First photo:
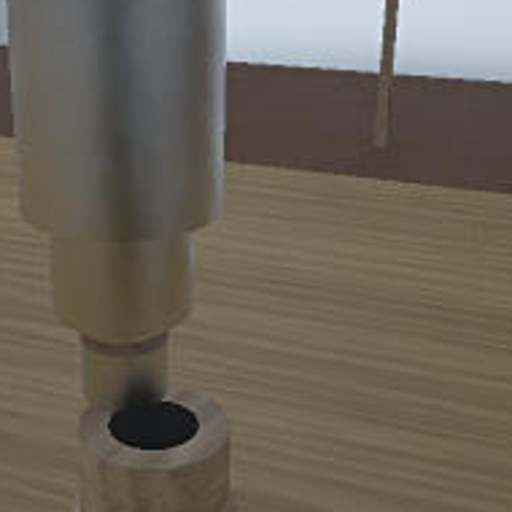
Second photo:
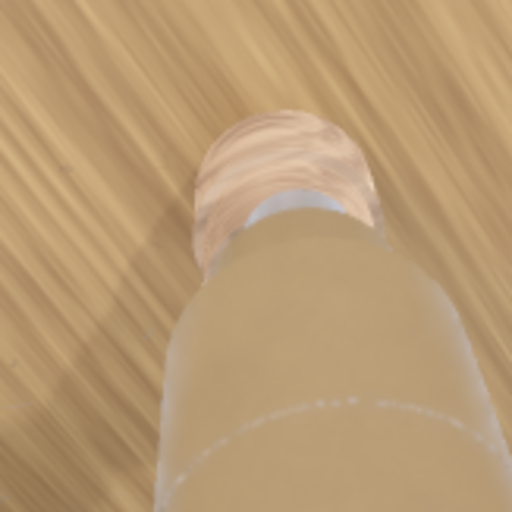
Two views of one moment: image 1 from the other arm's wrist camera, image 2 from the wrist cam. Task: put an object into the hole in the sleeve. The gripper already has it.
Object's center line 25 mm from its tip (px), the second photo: (309, 318)
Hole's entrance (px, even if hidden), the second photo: (296, 293)
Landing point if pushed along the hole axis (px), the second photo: (297, 233)
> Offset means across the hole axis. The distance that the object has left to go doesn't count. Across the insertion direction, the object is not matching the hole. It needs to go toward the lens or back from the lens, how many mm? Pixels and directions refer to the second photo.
Back from the lens, 10.3 mm.
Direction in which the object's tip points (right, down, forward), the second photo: [0.00, -0.35, 0.94]
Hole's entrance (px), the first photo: (153, 424)
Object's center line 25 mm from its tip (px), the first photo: (122, 276)
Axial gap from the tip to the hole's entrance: 2.1 mm
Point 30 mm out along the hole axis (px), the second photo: (309, 396)
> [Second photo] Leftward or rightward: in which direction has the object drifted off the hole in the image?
Rightward
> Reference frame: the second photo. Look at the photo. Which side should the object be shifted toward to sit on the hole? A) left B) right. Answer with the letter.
A
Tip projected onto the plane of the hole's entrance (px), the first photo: (125, 400)
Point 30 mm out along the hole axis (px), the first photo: (152, 280)
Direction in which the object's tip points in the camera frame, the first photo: [0.00, 0.93, 0.37]
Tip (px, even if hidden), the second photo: (298, 238)
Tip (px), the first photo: (125, 391)
